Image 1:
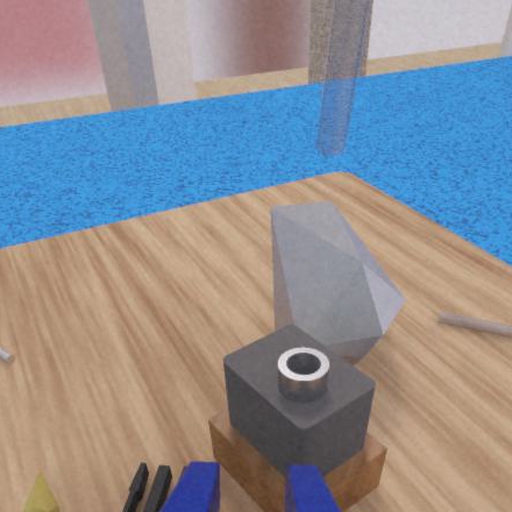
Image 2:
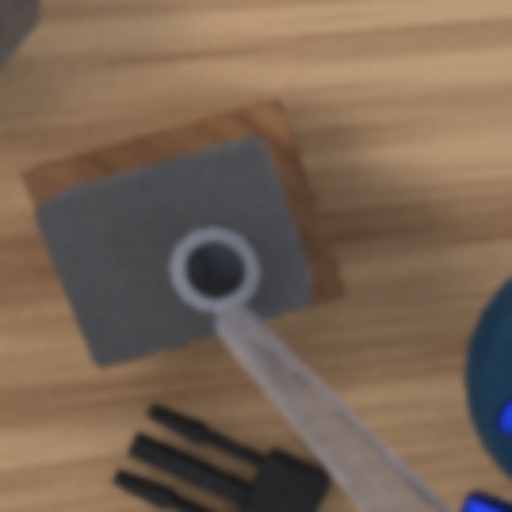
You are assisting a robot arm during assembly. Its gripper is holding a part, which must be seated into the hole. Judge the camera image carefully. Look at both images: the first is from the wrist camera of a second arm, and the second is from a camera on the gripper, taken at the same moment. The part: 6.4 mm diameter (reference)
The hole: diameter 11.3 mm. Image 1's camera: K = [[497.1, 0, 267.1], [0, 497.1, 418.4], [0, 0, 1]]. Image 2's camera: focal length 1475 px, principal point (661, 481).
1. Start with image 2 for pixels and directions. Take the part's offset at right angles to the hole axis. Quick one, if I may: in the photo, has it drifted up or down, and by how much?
Up, 0.8 mm

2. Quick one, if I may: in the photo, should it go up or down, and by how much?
Down, 0.8 mm

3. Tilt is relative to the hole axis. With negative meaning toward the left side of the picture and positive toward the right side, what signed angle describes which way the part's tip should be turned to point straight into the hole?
+11°

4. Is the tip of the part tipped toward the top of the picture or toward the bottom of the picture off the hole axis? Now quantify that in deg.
up, 1 deg
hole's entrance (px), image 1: (303, 363)
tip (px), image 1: (330, 147)
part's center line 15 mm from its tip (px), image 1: (341, 69)
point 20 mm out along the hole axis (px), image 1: (305, 310)
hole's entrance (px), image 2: (215, 270)
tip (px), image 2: (236, 324)
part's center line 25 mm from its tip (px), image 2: (266, 357)
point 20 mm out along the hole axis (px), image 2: (209, 286)
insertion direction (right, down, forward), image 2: [-0.23, -0.28, 0.93]
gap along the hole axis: 65.7 mm
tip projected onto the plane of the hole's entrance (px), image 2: (249, 265)
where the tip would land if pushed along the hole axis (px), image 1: (315, 375)
